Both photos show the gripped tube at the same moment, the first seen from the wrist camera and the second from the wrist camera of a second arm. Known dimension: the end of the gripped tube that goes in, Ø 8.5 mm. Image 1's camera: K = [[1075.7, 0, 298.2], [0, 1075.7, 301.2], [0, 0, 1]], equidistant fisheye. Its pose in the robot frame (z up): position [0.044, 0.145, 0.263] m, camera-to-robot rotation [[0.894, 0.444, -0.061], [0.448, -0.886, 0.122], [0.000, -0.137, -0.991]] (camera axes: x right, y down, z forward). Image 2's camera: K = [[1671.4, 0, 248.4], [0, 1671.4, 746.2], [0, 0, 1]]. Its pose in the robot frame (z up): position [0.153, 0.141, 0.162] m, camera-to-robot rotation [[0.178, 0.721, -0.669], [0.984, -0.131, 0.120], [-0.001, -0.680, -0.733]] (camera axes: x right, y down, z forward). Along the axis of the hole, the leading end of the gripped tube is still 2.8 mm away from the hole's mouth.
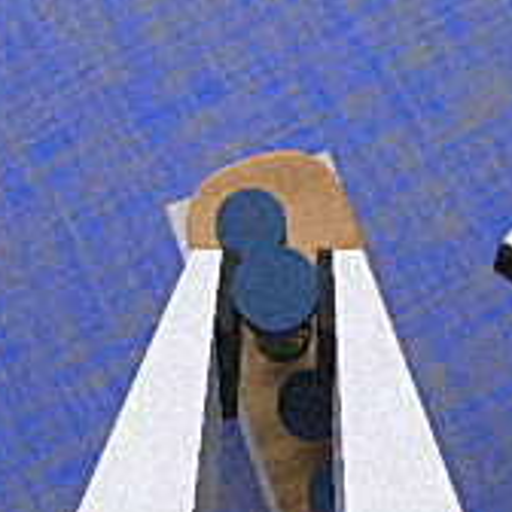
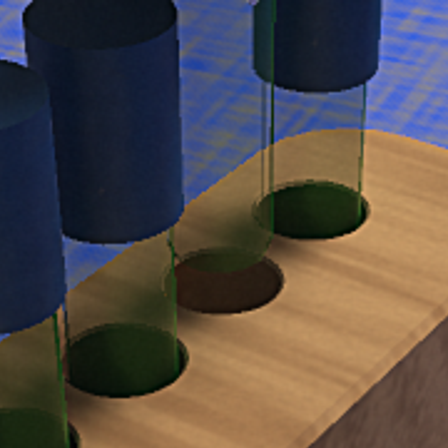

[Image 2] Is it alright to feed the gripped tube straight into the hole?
Yes. It's lined up and straight, so push it straight in.
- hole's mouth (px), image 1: (284, 333)
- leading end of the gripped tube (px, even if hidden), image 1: (281, 331)
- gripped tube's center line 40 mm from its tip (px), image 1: (276, 296)
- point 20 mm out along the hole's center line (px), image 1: (282, 318)
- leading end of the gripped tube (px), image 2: (219, 247)
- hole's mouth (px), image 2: (222, 280)
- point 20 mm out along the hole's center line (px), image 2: (218, 38)
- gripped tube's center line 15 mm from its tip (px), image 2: (216, 65)
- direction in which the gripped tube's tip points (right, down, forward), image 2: [0.00, 0.68, 0.73]
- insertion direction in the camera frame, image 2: [0.00, 0.68, 0.73]
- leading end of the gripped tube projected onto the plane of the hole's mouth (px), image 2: (219, 278)
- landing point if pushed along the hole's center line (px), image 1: (281, 333)
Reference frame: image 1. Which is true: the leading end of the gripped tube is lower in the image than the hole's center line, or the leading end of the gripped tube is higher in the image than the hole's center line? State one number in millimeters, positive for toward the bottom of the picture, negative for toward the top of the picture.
0.0
